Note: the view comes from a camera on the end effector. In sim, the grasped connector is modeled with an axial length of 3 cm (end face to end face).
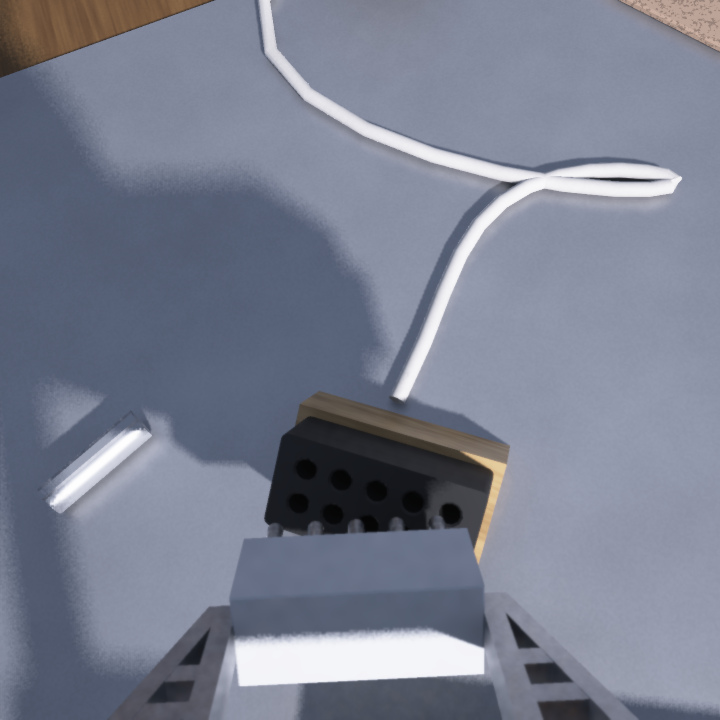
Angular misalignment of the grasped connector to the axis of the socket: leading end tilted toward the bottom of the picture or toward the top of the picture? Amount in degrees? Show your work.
Leading end at (356, 544)
20 mm back along its center line: (358, 603)
If it were straight, that would be at (329, 588)
The difference has a component of 14.1 px toward the bottom of the picture
At about 5.35 px/mm, that's 14.1 / 5.35 = 2.6 mm
Its rear end leans asin(2.6 / 20) = 7° that way, so its leading end points toward the top of the picture
Answer: 7° up
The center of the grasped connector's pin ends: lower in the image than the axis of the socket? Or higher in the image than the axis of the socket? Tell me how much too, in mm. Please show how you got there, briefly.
Leading end at (356, 544), socket at (371, 509)
Gap along the axis ≈ 10.5 mm
Pushed straight in, it lands at (368, 525)
Its miss has a component of 16.2 px toward the bottom of the picture
Scale that way ≈ 4.48 px/mm
Offset = 16.2 / 4.48 = 3.6 mm
Answer: 3.6 mm lower
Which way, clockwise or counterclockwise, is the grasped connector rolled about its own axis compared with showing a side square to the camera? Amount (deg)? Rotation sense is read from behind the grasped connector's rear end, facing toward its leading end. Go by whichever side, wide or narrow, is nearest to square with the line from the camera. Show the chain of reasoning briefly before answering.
Across its leading end, its midline runs from (269, 548) to (444, 539)
Square to the camera, that would run from (269, 546) to (444, 541)
So it's rolled about 1° counterclockwise
Answer: 1° counterclockwise
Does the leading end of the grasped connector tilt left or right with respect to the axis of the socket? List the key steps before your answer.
Leading end at (356, 544)
20 mm back along its center line: (358, 603)
If it were straight, that would be at (329, 588)
The difference has a component of 27.8 px right
At about 5.55 px/mm, that's 27.8 / 5.55 = 5.0 mm
Its rear end leans asin(5.0 / 20) = 14° that way, so its leading end points left
Answer: Left
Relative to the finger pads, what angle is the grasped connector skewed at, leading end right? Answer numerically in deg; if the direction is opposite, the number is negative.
0
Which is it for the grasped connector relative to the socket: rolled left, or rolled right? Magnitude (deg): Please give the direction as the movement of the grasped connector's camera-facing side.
15° left
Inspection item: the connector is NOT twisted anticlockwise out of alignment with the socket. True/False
False
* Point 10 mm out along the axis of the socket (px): (360, 526)
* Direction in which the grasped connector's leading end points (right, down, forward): [-0.02, -0.29, 0.96]
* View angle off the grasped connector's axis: 30°
